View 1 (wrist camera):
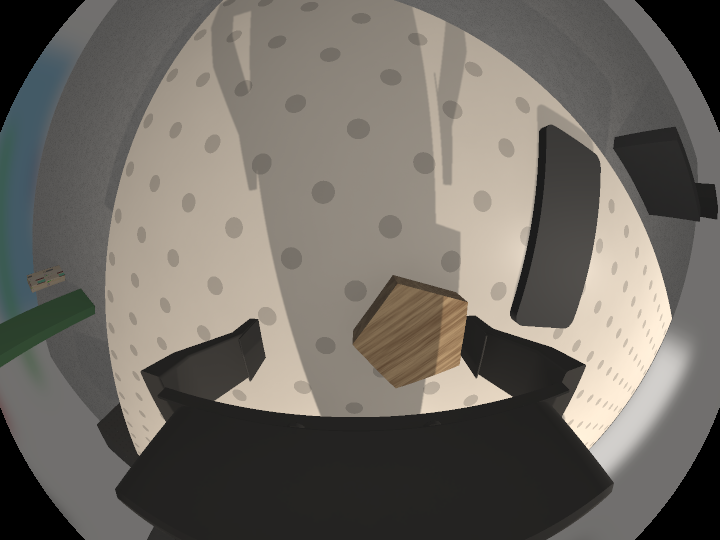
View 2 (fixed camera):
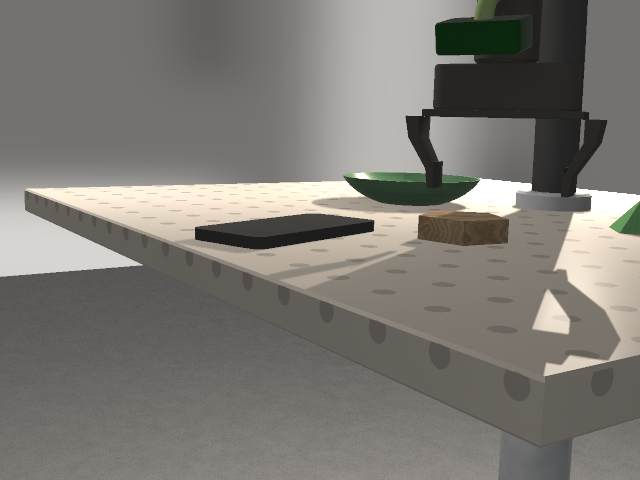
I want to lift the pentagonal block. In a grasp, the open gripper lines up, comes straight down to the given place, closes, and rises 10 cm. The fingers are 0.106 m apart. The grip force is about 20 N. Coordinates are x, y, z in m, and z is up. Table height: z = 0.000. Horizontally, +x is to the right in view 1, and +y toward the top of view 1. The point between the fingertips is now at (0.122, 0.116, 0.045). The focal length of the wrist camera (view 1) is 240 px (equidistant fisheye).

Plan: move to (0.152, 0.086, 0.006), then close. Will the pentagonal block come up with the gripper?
Yes.
